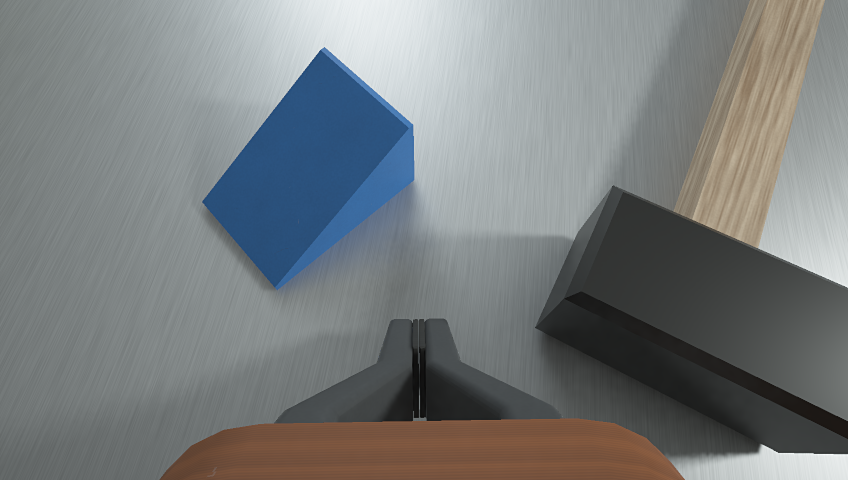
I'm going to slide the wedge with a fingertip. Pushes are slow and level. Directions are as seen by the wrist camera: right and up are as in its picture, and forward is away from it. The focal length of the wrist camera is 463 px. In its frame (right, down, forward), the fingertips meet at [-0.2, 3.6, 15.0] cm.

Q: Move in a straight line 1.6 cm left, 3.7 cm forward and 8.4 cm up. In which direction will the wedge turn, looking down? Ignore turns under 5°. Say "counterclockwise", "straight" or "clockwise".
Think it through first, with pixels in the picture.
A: The push goes from [418, 350] to [379, 122].
In the picture, it goes mostly up.
The center of mass is at [324, 161]. Projected to the push's height, it's at [325, 165].
The push's line passes right of the center of mass.
Pushing up, right of the center of mass, turns it counterclockwise.
Answer: counterclockwise

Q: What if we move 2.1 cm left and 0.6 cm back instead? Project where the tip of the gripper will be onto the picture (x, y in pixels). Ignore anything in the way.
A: [352, 354]
